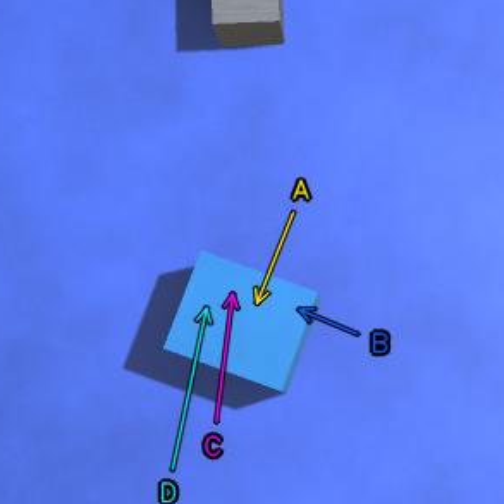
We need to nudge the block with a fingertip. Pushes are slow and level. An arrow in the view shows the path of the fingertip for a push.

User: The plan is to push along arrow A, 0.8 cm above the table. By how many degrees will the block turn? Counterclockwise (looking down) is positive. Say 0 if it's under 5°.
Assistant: 0
